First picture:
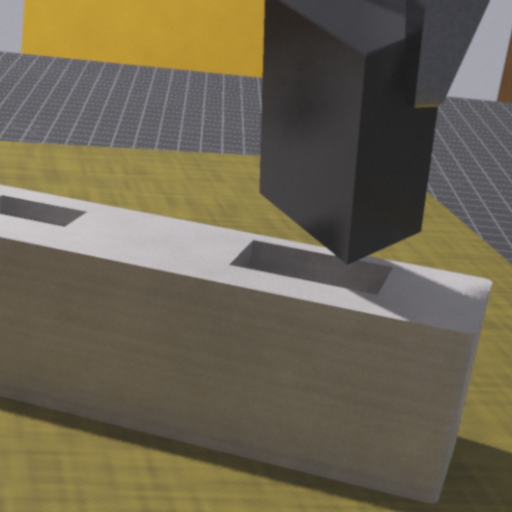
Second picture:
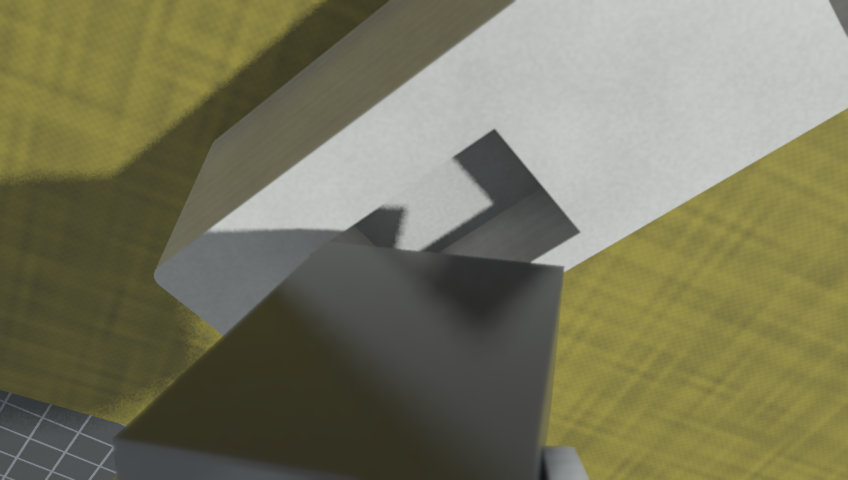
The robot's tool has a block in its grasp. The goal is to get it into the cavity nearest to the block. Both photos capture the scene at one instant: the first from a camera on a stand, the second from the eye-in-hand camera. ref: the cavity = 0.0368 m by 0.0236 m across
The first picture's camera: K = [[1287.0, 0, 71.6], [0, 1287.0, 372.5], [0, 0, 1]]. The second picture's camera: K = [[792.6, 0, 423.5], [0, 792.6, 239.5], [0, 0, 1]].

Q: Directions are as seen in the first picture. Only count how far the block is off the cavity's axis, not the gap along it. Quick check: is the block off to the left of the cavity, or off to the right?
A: It's off to the right.
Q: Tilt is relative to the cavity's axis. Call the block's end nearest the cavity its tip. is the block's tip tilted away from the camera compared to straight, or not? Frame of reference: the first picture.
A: yes
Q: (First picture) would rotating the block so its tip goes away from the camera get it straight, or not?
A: no
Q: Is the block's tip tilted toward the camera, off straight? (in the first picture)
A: No.
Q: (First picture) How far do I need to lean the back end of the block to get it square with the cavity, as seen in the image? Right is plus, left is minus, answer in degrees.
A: 4°
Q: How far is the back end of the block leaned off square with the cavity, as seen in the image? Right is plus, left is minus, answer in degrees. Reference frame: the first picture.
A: -4°
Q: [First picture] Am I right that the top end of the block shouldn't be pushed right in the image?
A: No
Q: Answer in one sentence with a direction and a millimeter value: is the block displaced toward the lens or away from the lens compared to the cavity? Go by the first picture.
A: It is displaced 2.5 mm away from the lens.
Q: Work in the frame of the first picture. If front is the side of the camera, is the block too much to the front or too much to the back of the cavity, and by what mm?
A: Too much to the back, 2.5 mm.
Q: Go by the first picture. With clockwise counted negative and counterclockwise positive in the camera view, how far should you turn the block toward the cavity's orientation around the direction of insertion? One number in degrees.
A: +38°
